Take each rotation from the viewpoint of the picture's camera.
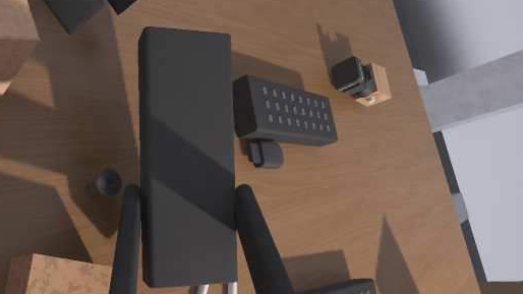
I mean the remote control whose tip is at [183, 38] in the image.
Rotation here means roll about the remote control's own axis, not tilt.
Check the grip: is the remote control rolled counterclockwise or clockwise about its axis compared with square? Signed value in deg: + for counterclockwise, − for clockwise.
-13
